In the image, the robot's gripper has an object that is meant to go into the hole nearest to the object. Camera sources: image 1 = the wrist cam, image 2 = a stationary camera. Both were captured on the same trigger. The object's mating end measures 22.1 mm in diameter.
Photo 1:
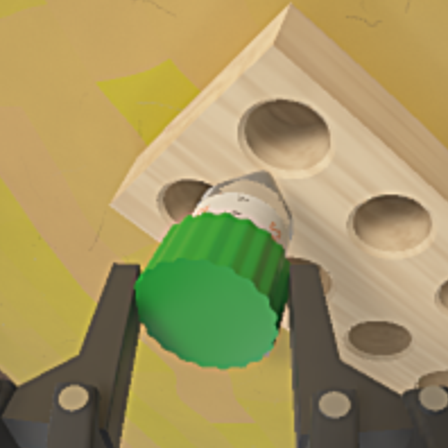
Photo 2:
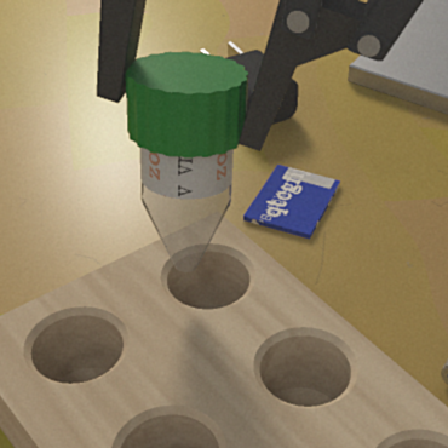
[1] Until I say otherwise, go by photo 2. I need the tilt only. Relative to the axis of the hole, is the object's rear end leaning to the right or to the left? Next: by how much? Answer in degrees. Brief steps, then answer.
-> Tip at [186, 266]
50 mm back along its center line: [187, 80]
If it were straight, that would be at [175, 99]
The difference has a component of 12.1 px to the right
At about 4.53 px/mm, that's 12.1 / 4.53 = 2.7 mm
Its rear end leans asin(2.7 / 50) = 3° that way, so its tip points to the left
So: Right, 3°
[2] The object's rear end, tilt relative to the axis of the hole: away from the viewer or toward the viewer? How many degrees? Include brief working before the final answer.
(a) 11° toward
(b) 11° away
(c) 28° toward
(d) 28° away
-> If it were straight, the object would be seen about 47° from end-on
It's seen about 58° from end-on
Its rear end leans 58 - 47 = 11° away from the viewer, so its tip points toward the viewer
So: b
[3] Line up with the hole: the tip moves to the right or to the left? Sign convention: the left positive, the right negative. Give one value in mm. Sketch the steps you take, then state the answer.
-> Tip at [186, 266], hole at [208, 275]
Gap along the axis ≈ 8.6 mm
Pushed straight in, it lands at [187, 289]
Its miss has a component of 21.6 px to the left
Scale that way ≈ 3.72 px/mm
Offset = 21.6 / 3.72 = 5.8 mm
So: -5.8
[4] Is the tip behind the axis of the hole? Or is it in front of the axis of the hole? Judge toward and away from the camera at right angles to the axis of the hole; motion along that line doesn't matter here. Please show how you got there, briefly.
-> Photo 2: tip at [186, 266], hole at [208, 275]
Photo 1: tip at [263, 179], hole at [286, 140]
Let g be the gap along the axis, d the offset away from photo 2's camera, and s the offset to the right in photo 2
s ≈ -5.8 mm
In photo 2 it looks 2.5 mm out along the axis: 0.72 g + 0.69 d + 0.01 s = 2.5
In photo 1 it looks 11.2 mm out along the axis: 0.62 g - 0.69 d - 0.37 s = 11.2
Solving: g = 8.7 mm, d = -5.3 mm
So: In front
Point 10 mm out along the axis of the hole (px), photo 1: [278, 164]
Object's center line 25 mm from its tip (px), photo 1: [239, 235]
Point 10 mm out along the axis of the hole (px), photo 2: [207, 247]
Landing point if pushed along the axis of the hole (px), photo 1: [270, 158]
